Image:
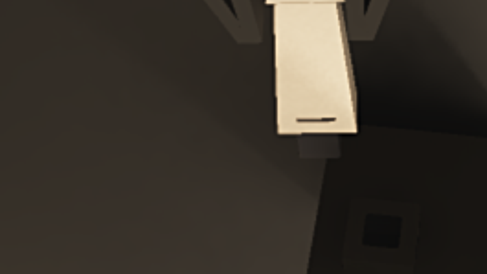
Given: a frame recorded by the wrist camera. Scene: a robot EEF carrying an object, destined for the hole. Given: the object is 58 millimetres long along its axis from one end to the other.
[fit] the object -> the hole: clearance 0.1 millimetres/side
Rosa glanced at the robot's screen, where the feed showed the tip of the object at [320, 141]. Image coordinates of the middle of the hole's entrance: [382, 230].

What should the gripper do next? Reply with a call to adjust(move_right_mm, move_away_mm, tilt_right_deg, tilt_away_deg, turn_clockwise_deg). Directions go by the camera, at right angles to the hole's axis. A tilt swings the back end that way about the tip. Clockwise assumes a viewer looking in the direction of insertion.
adjust(8.4, -1.4, 0, 0, 7)
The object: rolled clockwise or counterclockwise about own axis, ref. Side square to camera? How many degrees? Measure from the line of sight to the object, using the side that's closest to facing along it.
6 degrees clockwise
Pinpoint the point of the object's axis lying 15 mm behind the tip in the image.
[313, 73]
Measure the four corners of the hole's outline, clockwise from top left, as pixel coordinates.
[366, 213], [402, 216], [398, 249], [361, 245]
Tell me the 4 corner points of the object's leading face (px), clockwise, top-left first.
[300, 125], [341, 125], [341, 158], [299, 159]
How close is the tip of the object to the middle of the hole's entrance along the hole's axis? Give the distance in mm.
23.8 mm
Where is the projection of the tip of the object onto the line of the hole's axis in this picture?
[382, 147]
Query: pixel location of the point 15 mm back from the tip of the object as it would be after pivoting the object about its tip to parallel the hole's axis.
[313, 73]
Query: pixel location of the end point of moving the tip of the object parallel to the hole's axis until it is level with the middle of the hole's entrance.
[329, 225]
